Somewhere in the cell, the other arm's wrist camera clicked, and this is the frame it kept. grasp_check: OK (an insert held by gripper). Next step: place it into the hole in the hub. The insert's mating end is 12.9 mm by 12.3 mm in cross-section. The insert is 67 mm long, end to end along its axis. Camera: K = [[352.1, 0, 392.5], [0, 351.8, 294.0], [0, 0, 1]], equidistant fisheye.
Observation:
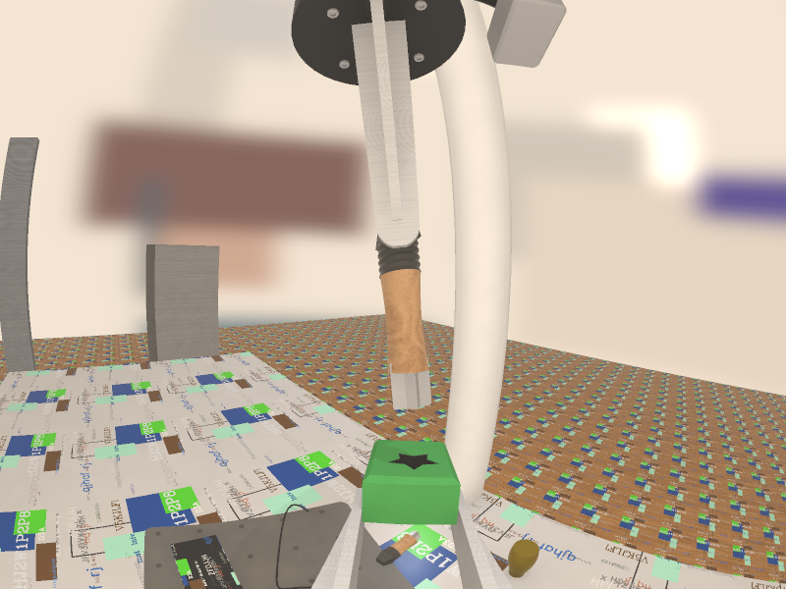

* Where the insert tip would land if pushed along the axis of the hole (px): (407, 462)
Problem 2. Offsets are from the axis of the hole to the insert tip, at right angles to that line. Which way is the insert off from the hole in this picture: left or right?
left
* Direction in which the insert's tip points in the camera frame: [0.08, 0.99, -0.12]
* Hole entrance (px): (413, 460)
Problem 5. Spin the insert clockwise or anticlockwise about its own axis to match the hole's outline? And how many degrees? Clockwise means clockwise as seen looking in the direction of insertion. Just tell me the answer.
Clockwise, 18°
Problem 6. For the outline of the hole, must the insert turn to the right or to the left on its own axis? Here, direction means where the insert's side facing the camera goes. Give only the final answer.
Left
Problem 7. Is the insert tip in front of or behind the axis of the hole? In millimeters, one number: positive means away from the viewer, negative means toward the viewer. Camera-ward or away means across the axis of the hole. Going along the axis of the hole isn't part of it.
-2
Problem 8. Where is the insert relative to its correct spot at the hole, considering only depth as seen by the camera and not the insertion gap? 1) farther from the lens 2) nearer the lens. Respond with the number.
2
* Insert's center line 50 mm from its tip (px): (398, 253)
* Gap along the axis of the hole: 20 mm
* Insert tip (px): (410, 406)
